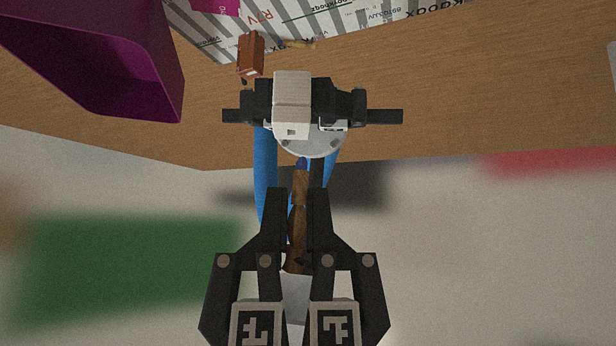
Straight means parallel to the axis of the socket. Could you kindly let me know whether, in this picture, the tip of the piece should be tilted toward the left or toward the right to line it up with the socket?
The tip should be tilted toward the left.
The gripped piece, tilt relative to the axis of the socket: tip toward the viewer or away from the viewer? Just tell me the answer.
toward
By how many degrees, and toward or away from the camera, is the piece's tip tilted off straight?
5.8 degrees, toward the camera.
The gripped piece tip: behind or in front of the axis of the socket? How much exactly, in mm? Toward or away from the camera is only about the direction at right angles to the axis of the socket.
9 mm behind
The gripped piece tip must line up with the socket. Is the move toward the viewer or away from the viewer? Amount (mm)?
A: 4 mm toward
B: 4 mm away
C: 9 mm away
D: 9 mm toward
D
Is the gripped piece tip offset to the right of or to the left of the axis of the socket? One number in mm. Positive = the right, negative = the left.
5
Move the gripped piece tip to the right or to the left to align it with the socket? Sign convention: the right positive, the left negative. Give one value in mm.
-5
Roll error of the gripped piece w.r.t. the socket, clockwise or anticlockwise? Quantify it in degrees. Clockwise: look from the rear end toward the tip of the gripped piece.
Can't tell exactly from this view: somewhere between 50.0° clockwise and 17.0° clockwise. A closer look or another angle would help.
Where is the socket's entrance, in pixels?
[291, 132]
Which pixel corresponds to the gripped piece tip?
[302, 157]
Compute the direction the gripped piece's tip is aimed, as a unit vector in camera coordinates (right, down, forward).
[0.08, -0.99, 0.12]
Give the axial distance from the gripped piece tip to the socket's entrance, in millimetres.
8
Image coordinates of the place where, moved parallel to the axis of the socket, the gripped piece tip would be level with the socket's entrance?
[302, 139]
